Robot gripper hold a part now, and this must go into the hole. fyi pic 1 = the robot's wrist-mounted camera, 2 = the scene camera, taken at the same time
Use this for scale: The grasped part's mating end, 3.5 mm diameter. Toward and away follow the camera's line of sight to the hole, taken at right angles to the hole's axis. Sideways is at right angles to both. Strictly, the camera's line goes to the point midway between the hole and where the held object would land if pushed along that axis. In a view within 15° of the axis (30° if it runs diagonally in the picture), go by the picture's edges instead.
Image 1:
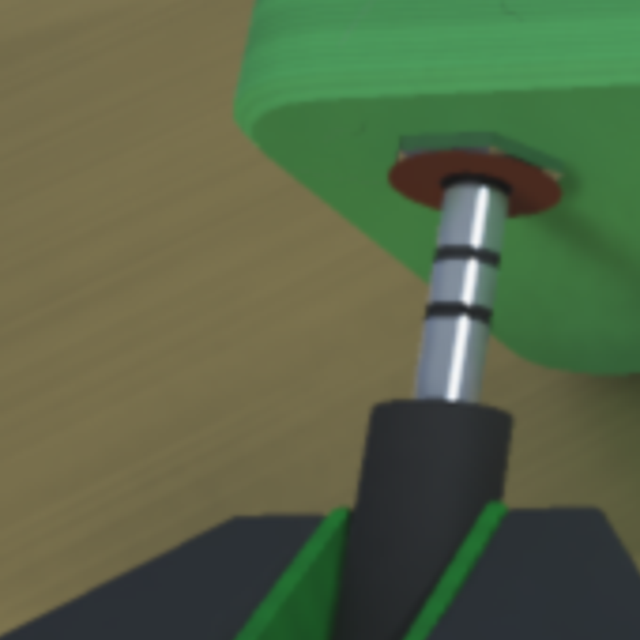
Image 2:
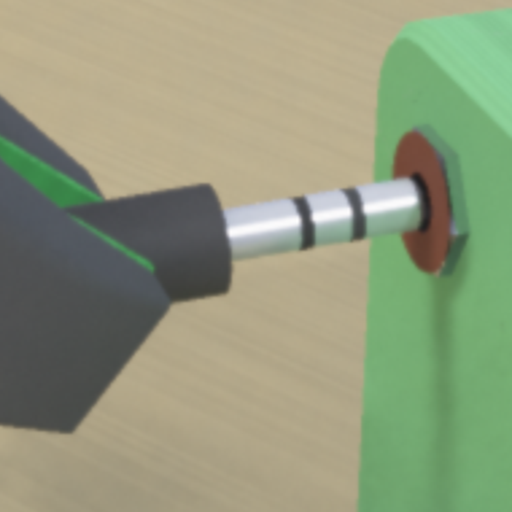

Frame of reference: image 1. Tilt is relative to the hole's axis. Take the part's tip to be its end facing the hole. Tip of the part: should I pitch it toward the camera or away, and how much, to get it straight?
Away, 4°

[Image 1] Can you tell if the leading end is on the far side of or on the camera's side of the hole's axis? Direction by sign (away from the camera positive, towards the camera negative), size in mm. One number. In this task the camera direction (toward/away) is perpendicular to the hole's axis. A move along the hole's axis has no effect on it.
0

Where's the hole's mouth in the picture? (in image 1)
(476, 185)

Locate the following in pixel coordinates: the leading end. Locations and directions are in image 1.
(478, 188)

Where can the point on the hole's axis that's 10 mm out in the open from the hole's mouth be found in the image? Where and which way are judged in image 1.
(455, 340)

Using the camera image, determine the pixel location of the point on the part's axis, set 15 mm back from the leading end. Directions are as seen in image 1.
(441, 431)

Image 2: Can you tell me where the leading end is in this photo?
(418, 203)

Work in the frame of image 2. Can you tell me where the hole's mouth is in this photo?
(420, 202)

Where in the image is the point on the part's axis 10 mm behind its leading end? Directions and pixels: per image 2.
(273, 228)

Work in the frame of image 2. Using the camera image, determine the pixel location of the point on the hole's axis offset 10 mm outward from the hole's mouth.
(278, 223)

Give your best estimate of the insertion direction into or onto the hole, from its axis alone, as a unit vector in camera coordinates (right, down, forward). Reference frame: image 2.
[0.95, -0.14, 0.26]

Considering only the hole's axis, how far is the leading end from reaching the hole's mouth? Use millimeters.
0 mm

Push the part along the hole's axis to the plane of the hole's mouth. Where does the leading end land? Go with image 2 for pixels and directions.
(421, 202)

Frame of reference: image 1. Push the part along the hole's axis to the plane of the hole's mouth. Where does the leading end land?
(478, 185)
